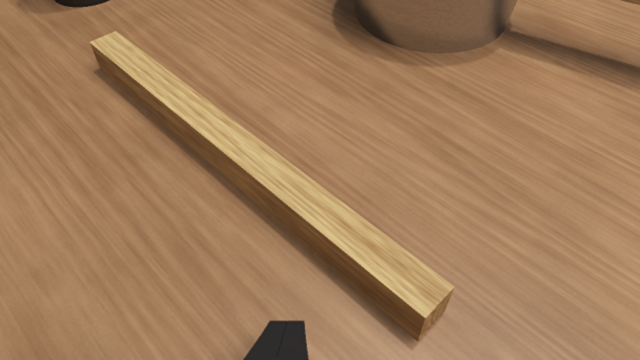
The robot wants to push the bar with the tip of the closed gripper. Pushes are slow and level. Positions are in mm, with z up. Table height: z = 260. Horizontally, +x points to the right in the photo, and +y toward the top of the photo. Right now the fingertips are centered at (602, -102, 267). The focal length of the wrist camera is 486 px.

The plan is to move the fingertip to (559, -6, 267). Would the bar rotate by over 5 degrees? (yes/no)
no

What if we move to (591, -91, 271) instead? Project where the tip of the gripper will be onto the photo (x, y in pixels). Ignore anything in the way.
(257, 305)

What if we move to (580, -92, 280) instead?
(222, 293)

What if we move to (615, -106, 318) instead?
(324, 270)

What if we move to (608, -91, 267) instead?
(304, 310)

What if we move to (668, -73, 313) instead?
(494, 185)
